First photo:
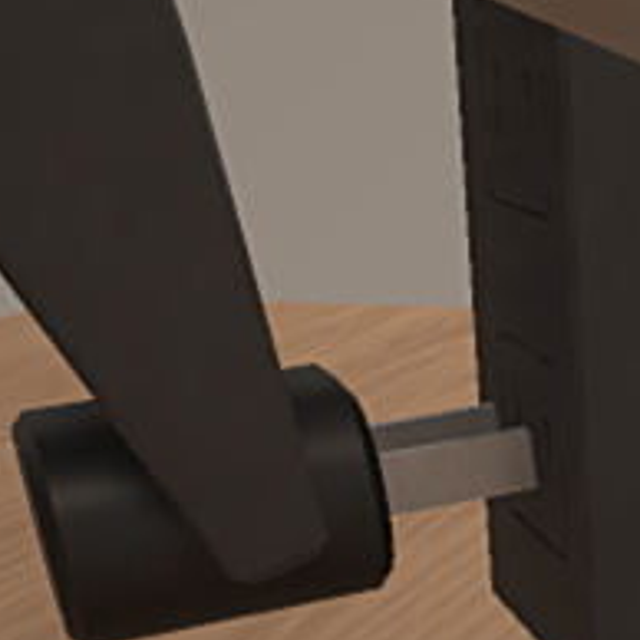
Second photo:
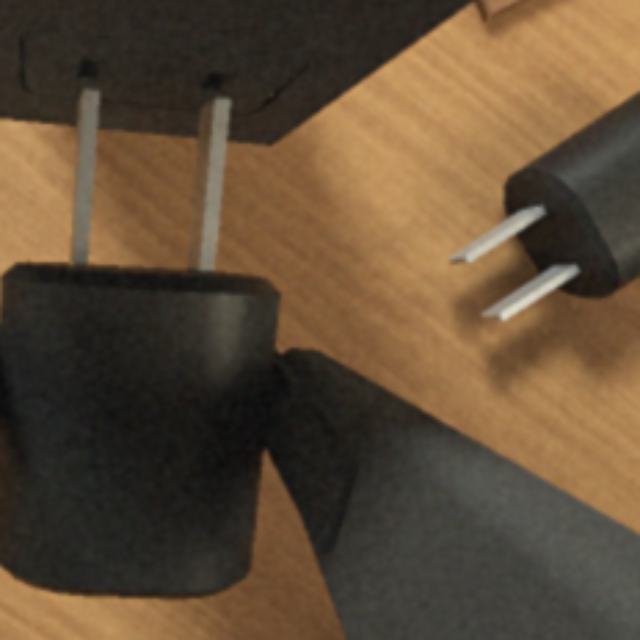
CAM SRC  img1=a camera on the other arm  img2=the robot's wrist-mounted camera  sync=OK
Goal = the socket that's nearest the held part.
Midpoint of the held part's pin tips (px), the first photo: (516, 443)
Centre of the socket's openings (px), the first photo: (531, 442)
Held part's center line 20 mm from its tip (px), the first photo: (332, 477)
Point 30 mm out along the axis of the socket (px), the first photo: (246, 464)
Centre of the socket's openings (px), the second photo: (152, 78)
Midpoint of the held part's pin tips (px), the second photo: (152, 96)
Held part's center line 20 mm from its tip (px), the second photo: (137, 297)
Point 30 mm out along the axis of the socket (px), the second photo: (123, 377)
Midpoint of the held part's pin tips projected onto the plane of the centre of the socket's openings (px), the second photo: (154, 78)
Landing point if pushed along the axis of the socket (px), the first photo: (532, 442)

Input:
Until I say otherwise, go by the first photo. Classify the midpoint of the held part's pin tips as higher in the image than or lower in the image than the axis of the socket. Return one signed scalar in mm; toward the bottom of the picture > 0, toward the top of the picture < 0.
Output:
0.0

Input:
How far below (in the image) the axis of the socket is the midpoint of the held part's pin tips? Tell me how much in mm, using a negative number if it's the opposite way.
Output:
0.0

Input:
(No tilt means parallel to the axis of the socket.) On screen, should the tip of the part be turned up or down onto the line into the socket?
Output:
down

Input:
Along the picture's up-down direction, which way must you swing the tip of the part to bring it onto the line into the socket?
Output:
Downward

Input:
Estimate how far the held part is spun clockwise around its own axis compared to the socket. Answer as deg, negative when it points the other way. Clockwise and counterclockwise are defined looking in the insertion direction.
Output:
1

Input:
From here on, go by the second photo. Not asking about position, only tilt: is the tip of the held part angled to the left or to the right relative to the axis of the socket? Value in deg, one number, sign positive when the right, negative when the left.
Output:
-1

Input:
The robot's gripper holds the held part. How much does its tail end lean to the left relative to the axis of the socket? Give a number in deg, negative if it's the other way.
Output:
-1
